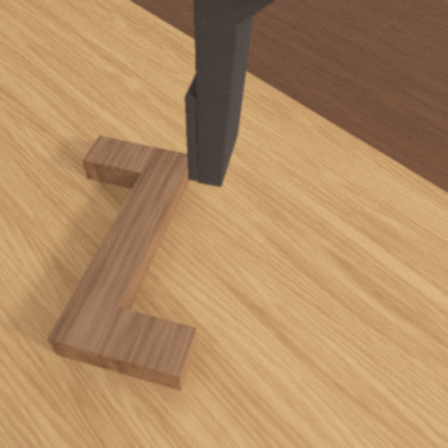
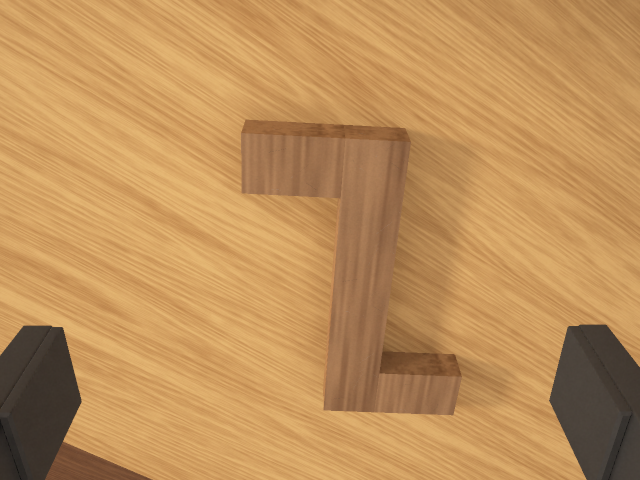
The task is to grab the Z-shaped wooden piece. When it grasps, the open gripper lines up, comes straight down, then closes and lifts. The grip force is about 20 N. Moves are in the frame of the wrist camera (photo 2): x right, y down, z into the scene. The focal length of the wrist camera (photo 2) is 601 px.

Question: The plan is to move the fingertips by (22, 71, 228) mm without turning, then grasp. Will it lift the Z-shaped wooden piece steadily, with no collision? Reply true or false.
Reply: false

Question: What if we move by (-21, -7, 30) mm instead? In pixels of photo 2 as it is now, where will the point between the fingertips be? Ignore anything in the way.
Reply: (230, 308)

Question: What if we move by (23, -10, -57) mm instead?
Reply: (556, 384)

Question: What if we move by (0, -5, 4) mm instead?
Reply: (316, 334)

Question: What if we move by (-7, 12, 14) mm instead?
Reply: (283, 409)

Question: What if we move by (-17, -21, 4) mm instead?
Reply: (227, 252)

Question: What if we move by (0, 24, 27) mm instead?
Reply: (316, 444)

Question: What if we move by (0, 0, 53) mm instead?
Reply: (317, 324)

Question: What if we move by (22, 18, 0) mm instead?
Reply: (434, 457)
